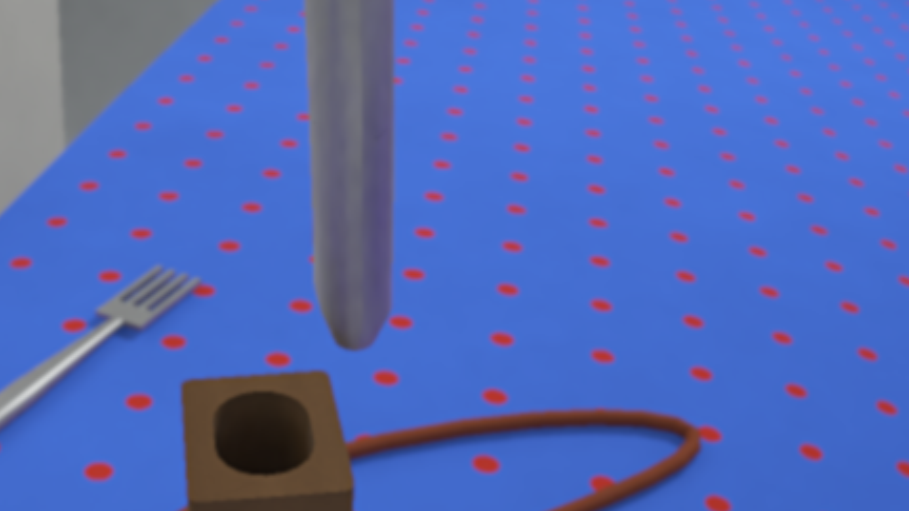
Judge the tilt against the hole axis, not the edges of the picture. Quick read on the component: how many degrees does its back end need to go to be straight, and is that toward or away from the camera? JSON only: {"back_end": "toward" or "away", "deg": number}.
{"back_end": "away", "deg": 3.2}

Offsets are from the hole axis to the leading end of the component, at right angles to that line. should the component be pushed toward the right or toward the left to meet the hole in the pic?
toward the left
